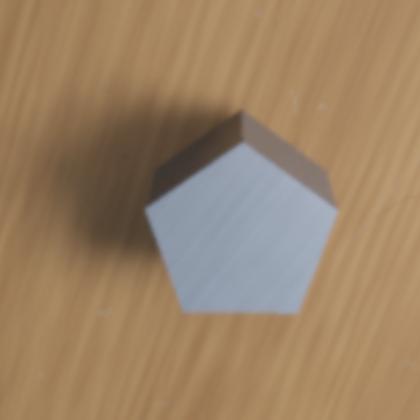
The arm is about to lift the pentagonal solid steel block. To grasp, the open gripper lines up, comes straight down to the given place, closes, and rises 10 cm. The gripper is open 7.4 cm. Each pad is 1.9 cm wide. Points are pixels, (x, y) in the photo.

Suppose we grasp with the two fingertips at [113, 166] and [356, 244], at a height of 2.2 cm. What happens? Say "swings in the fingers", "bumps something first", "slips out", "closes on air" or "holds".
holds
